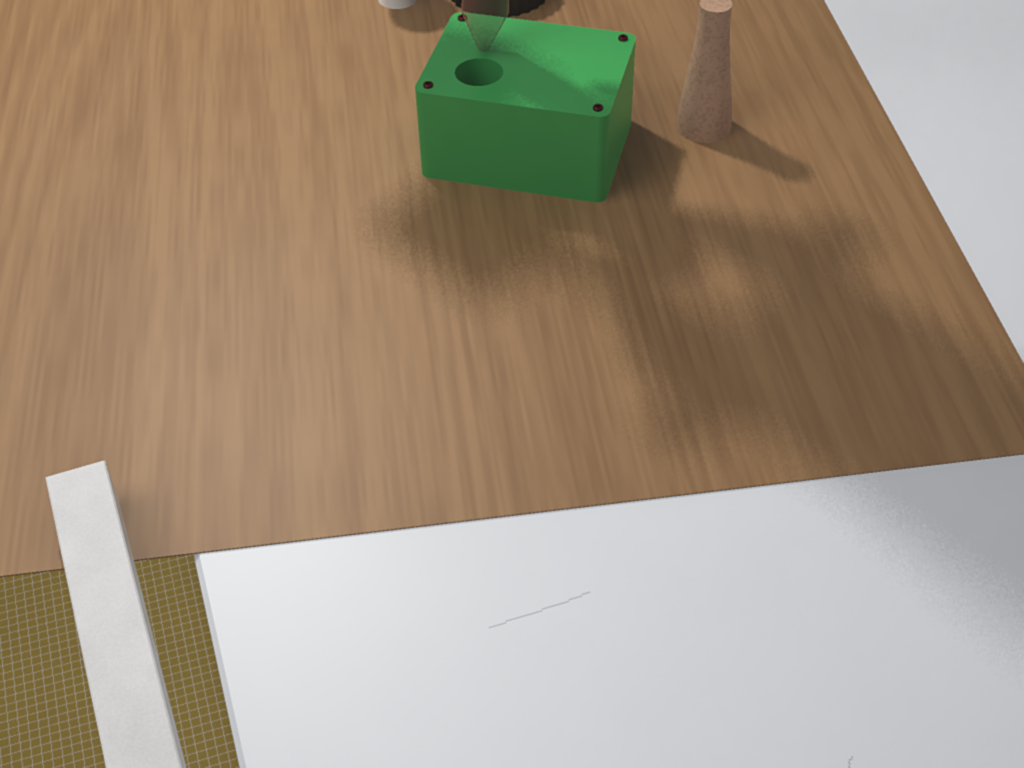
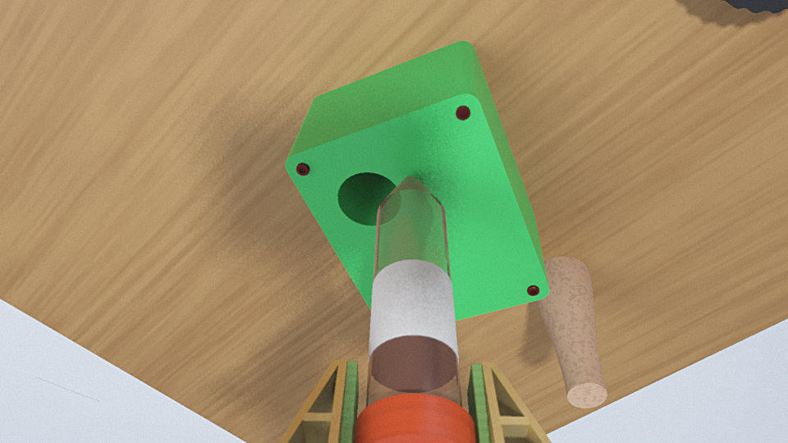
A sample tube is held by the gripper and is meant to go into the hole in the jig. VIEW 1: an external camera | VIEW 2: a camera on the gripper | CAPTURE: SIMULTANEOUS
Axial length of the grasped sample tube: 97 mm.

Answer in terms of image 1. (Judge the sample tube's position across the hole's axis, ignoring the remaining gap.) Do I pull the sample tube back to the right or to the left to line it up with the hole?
left
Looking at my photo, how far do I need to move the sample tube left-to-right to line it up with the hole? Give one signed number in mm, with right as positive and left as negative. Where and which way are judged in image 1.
-2.2 mm
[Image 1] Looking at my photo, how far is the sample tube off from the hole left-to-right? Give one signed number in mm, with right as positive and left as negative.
+2.2 mm
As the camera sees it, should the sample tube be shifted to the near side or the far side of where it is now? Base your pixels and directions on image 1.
the near side
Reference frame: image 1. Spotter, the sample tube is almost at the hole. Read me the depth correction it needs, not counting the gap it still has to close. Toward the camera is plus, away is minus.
+15.7 mm
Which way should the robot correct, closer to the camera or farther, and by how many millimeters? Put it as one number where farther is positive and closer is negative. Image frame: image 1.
-15.7 mm
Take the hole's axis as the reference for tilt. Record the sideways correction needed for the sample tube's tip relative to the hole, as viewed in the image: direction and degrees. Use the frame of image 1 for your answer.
Right, 4°
